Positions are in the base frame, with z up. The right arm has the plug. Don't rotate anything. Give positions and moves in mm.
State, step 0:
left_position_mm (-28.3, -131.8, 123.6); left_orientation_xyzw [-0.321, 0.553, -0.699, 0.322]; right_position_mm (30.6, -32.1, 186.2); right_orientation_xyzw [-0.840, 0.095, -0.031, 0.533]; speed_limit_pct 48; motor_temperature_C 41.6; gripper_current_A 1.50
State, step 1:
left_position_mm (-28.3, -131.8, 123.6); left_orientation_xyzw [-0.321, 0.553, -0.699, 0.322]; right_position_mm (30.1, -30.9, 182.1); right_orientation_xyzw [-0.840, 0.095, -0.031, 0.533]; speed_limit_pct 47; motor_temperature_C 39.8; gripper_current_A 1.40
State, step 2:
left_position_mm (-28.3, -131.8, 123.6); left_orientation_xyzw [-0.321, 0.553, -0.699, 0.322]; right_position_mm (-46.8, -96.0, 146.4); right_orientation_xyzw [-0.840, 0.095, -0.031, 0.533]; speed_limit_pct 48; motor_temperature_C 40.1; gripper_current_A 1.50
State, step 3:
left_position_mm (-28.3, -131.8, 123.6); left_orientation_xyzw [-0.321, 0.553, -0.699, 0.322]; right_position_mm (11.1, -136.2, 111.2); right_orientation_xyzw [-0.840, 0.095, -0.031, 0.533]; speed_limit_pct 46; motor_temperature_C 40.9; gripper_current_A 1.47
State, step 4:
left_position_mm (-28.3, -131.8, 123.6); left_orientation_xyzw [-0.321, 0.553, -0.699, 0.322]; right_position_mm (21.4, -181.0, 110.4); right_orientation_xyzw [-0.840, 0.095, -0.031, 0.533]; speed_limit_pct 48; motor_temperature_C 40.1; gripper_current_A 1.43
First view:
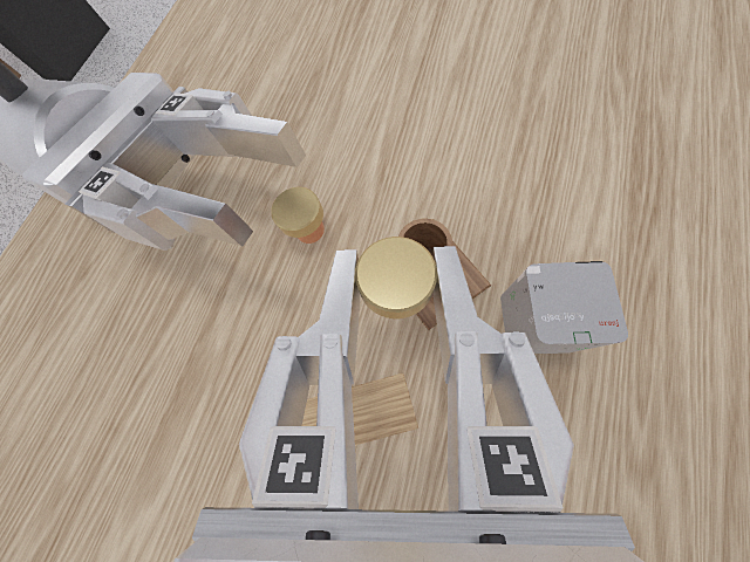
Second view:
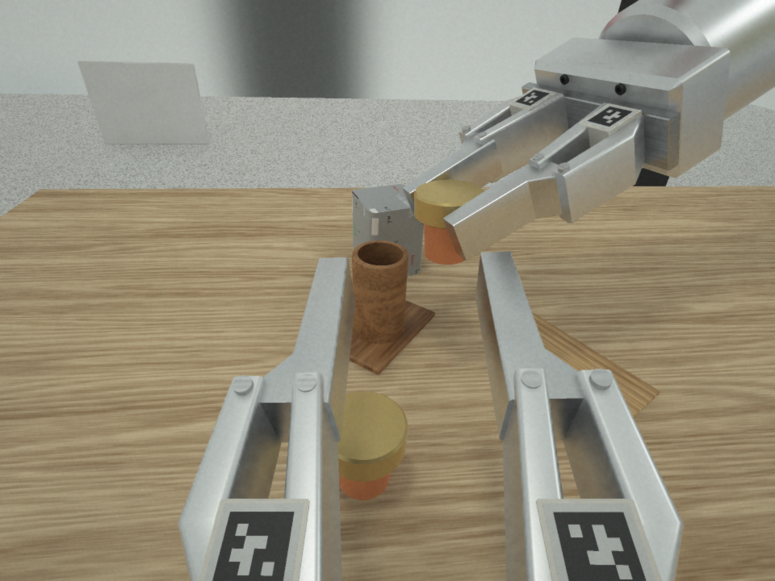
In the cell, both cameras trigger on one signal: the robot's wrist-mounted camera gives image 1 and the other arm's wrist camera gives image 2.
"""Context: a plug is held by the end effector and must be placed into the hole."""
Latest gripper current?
1.43 A
